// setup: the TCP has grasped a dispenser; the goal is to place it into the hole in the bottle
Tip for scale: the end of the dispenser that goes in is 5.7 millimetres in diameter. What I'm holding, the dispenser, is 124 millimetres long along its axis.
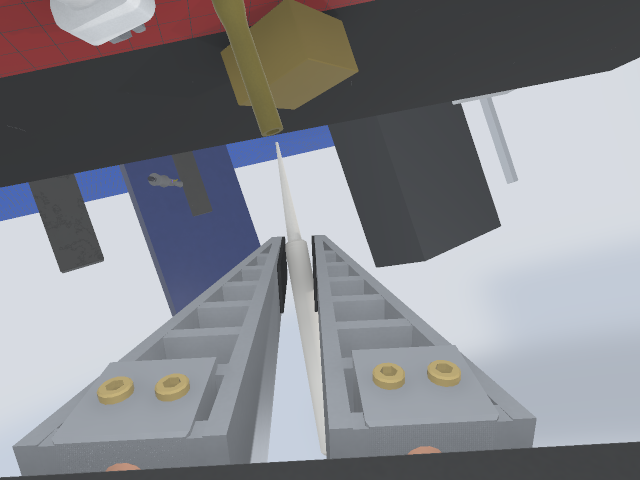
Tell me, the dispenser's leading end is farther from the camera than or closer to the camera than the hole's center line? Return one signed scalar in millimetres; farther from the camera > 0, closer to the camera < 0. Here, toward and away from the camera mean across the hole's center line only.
-1.9
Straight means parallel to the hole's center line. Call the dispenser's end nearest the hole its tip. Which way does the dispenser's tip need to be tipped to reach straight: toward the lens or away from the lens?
Toward the lens, by 16.5°.
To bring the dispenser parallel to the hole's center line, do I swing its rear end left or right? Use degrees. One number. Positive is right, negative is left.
7.6
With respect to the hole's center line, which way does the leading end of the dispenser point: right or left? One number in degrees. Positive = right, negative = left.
7.6
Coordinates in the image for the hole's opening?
(272, 131)
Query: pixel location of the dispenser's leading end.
(276, 142)
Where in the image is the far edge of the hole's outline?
(273, 133)
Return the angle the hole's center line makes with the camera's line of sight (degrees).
75.5
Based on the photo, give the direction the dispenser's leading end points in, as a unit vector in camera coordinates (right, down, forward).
[-0.19, -0.95, 0.26]
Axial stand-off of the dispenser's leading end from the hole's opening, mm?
5.3 mm
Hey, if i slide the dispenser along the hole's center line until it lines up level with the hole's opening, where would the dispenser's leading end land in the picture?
(272, 130)
